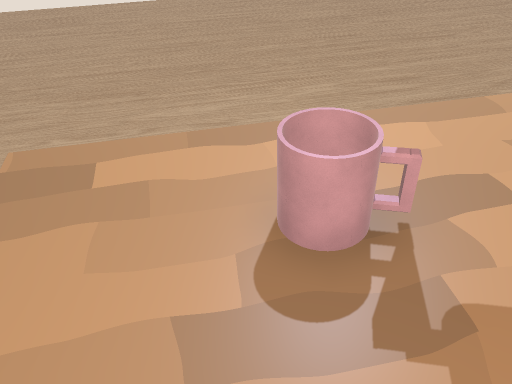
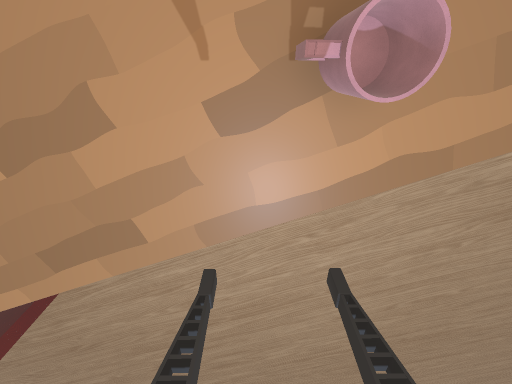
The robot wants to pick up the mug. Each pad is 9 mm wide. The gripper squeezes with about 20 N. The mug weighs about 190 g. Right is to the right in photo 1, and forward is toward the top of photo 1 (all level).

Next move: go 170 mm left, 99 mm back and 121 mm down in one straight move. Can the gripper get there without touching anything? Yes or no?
Yes
